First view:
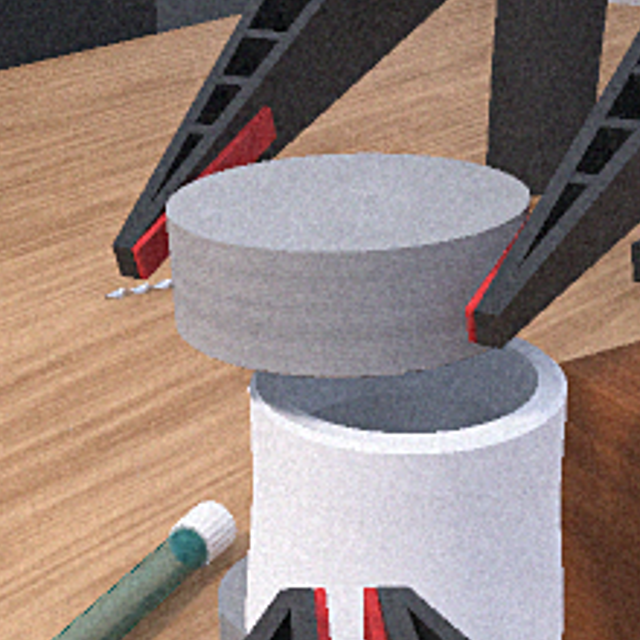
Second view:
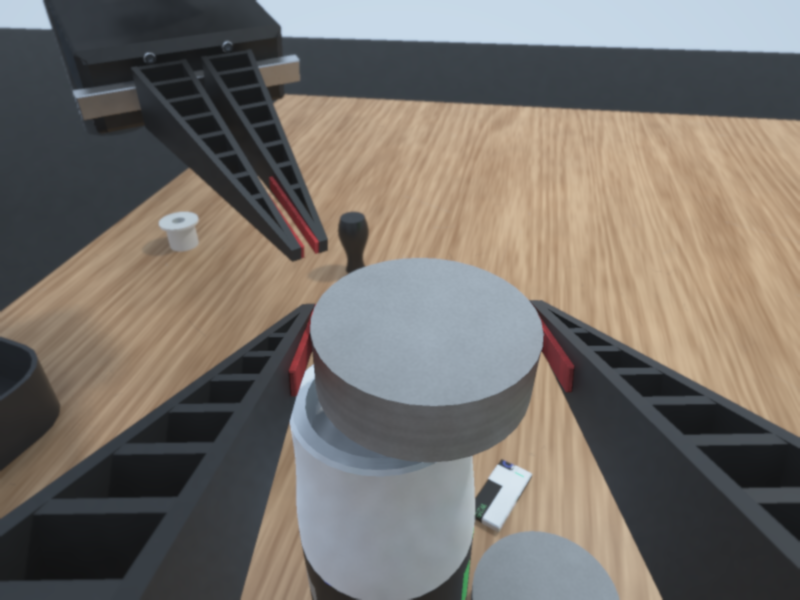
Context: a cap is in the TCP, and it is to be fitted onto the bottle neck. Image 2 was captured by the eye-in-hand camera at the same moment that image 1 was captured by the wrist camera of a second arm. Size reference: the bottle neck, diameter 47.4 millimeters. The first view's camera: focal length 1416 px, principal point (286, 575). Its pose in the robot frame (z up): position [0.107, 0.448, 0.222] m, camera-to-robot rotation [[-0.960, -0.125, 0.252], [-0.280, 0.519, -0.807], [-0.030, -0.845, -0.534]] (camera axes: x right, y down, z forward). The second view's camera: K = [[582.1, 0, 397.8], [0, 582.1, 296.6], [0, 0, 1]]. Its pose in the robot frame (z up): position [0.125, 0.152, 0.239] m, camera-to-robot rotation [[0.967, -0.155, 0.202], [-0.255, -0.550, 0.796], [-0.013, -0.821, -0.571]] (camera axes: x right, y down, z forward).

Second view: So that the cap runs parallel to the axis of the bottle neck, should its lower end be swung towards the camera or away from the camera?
Towards
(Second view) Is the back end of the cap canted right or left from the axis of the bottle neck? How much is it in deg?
2 deg right
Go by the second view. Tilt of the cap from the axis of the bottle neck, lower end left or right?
Left
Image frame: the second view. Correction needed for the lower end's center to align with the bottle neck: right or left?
Left
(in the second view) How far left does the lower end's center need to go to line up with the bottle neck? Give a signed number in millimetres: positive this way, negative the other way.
10
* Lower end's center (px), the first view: (349, 312)
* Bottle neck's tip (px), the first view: (407, 375)
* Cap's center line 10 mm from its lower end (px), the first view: (347, 247)
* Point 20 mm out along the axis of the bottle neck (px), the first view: (409, 245)
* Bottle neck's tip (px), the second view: (382, 397)
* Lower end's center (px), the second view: (422, 375)
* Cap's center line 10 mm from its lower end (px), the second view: (424, 344)
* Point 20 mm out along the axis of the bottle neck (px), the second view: (379, 335)
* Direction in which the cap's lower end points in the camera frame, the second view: [-0.02, 0.80, 0.59]
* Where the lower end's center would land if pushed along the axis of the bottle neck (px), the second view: (422, 398)
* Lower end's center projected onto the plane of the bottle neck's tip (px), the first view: (349, 361)
